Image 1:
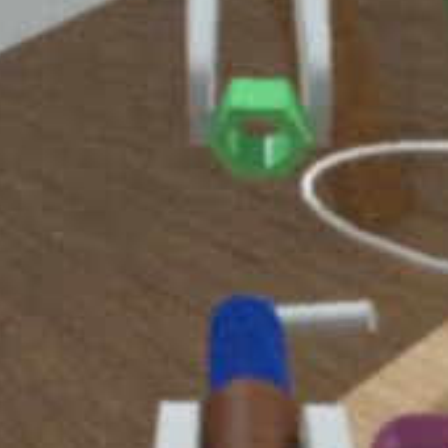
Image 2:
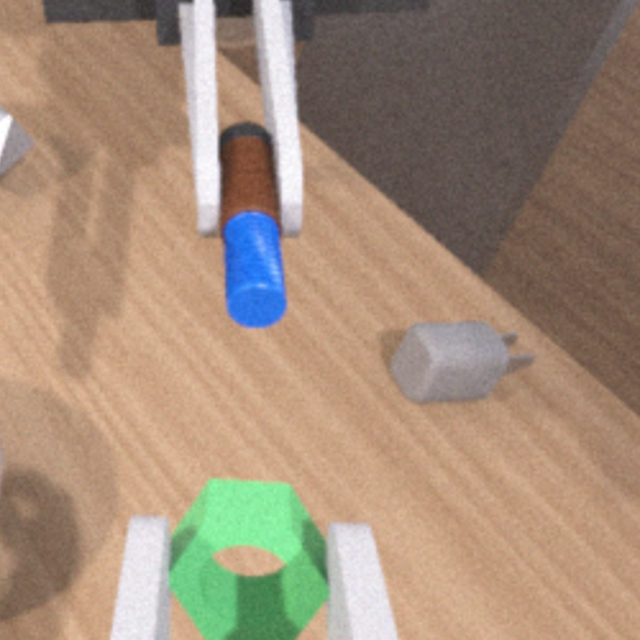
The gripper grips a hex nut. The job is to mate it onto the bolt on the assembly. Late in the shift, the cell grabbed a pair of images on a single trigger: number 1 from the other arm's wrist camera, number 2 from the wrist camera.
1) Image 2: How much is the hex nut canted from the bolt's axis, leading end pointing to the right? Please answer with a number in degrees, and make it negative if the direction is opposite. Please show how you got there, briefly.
Leading end at [249, 538]
10 mm back along its center line: [247, 585]
If it were straight, that would be at [252, 602]
The difference has a component of 4.3 px to the left
At about 7.49 px/mm, that's 4.3 / 7.49 = 0.6 mm
Its back end leans asin(0.6 / 10) = 3° that way, so its leading end points to the right
So: +3
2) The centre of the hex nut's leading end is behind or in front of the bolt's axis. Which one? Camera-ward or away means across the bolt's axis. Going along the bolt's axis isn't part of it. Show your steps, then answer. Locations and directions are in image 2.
Image 2: leading end at [249, 538], bolt at [256, 307]
Image 1: leading end at [257, 144], bolt at [245, 325]
Let g be the gap along the axis, d the offset away from image 2's camera, and s the offset to the right in image 2
s ≈ -3.5 mm
In image 2 it looks 32.6 mm out along the axis: 0.67 g + 0.74 d + 0.01 s = 32.6
In image 1 it looks 37.2 mm out along the axis: 0.52 g - 0.85 d + 0.07 s = 37.2
Solving: g = 58.1 mm, d = -8.5 mm
So: In front
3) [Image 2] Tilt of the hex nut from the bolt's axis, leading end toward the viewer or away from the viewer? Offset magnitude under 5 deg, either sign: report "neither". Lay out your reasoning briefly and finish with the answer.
If it were straight, the hex nut would be seen about 55° from end-on
It's seen about 37° from end-on
Its back end leans 55 - 37 = 18° toward the viewer, so its leading end points away from the viewer
So: Away
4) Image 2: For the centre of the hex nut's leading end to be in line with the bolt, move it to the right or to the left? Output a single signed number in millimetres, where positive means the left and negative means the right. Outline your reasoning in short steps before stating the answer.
Leading end at [249, 538], bolt at [256, 307]
Gap along the axis ≈ 58.0 mm
Pushed straight on, it lands at [236, 274]
Its miss has a component of 18.4 px to the left
Scale that way ≈ 5.22 px/mm
Offset = 18.4 / 5.22 = 3.5 mm
So: -3.5
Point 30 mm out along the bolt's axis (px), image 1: [241, 240]
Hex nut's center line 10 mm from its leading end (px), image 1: [259, 115]
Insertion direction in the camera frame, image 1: [-0.11, 0.28, -0.95]
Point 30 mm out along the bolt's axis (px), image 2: [265, 426]
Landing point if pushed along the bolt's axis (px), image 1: [270, 279]
